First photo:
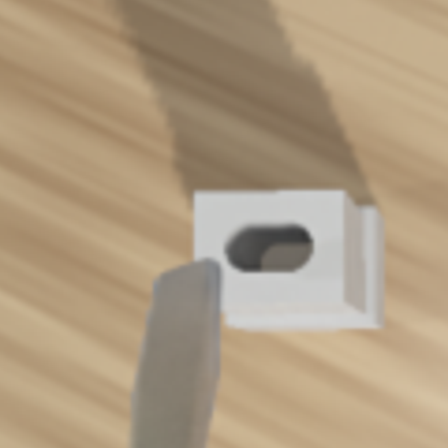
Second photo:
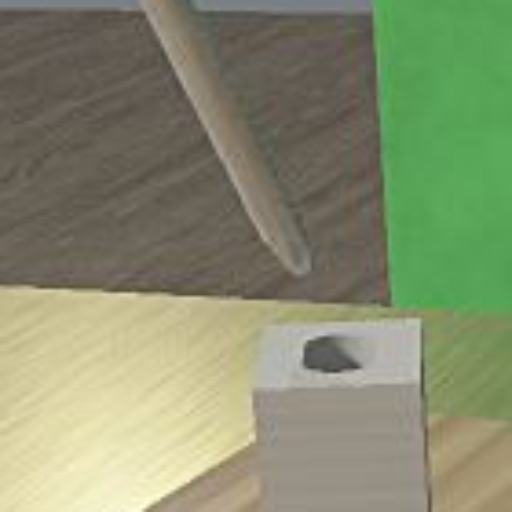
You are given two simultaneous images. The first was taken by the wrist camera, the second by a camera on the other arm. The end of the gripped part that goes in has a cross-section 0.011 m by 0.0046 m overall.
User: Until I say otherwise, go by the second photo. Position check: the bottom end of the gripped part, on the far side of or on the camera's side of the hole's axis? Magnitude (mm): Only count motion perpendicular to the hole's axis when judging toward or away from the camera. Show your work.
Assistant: Leading end at (300, 265), hole at (339, 352)
Gap along the axis ≈ 7.2 mm
Pushed straight in, it lands at (305, 325)
Its miss has a component of 29.4 px away from the camera
Scale that way ≈ 2.49 px/mm
Offset = 29.4 / 2.49 = 11.8 mm
=> Far side, 11.8 mm
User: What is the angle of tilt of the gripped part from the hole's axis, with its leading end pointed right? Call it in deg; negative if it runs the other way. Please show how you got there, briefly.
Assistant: Leading end at (300, 265)
20 mm back along its center line: (223, 113)
If it were straight, that would be at (286, 89)
The difference has a component of 64.4 px left
At about 9.0 px/mm, that's 64.4 / 9.0 = 7.2 mm
Its back end leans asin(7.2 / 20) = 21° that way, so its leading end points right
=> 21
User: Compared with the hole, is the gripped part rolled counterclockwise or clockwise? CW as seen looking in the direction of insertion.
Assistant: Counterclockwise
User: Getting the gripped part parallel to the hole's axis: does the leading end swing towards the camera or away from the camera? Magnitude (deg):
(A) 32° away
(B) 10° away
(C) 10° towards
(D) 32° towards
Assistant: C
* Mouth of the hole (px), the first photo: (268, 247)
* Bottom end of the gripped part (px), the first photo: (188, 271)
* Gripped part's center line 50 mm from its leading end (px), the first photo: (175, 382)
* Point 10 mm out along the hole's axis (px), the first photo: (258, 240)
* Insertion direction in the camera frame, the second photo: [0.04, 0.90, 0.43]
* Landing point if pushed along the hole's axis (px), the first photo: (198, 275)
